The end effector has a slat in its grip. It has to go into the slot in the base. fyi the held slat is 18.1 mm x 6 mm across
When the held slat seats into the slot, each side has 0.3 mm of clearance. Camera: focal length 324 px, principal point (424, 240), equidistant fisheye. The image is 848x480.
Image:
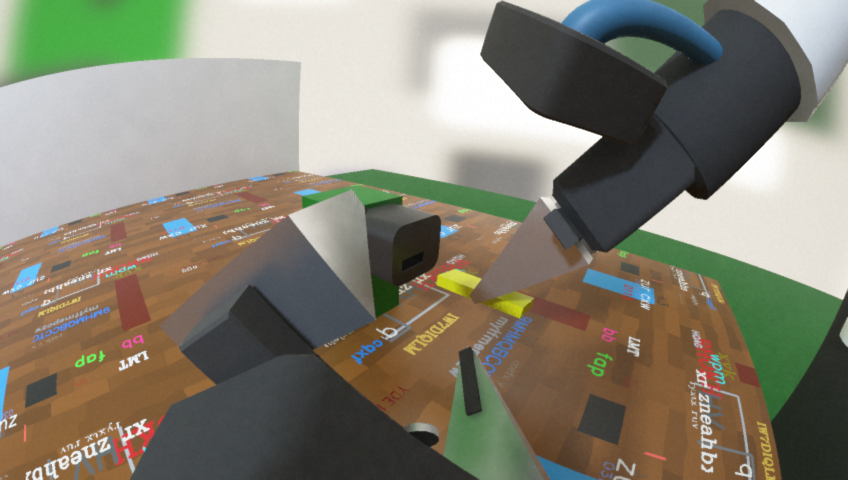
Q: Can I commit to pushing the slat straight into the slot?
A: No. Roll the slat 9° counterclockwise, as seen from its tail end. Shift the slat 1.4 mm up in the image and 16.5 mm closer to the camera. Then slide it straight in.
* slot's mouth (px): (413, 261)
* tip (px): (445, 276)
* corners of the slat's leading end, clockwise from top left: (437, 274), (454, 269), (452, 278), (435, 284)
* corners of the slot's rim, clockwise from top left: (402, 261), (424, 251), (423, 261), (402, 272)
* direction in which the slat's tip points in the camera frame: [-0.79, -0.27, 0.55]
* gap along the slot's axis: 13.5 mm
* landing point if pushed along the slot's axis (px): (426, 269)
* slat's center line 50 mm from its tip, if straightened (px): (526, 307)
